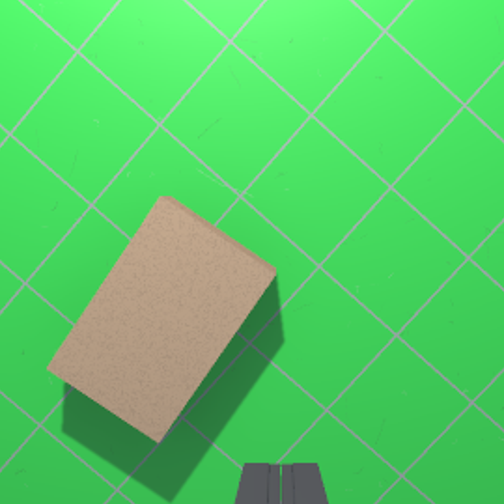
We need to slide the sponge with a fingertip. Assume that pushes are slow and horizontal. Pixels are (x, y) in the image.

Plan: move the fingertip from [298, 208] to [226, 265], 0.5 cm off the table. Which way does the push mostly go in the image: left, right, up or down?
left

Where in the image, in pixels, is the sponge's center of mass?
[164, 316]

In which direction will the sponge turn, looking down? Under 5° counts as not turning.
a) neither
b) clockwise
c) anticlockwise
a
